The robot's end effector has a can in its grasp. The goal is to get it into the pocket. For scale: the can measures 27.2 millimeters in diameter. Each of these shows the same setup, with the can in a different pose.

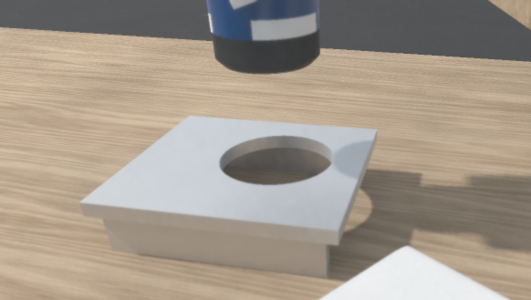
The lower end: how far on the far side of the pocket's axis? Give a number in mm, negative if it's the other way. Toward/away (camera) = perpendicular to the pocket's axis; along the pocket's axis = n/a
0.0
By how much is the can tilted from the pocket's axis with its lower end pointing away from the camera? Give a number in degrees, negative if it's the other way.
0
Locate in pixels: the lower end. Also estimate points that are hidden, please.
(268, 61)

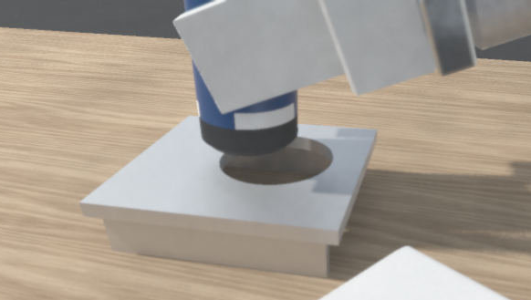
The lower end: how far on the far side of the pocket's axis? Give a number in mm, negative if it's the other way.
2.1
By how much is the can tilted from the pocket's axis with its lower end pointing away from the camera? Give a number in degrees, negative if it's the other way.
1
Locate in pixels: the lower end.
(250, 138)
